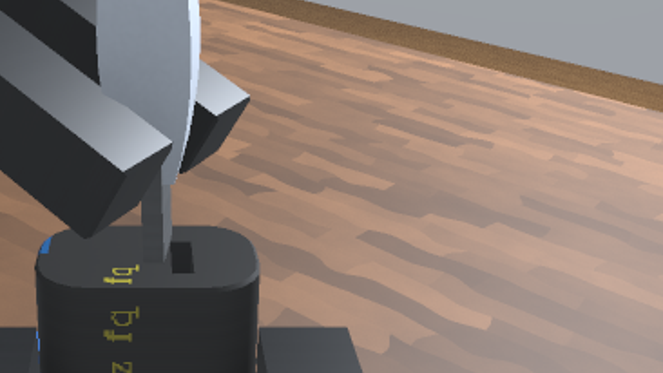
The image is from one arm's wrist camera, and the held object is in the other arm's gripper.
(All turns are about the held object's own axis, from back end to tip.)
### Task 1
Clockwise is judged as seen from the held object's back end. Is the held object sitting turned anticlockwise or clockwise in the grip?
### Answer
Anticlockwise

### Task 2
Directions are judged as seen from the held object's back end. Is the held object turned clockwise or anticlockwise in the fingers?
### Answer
Anticlockwise

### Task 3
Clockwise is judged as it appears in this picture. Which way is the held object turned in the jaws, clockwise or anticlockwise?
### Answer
Anticlockwise

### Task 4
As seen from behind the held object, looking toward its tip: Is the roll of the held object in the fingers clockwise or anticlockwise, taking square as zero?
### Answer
Anticlockwise
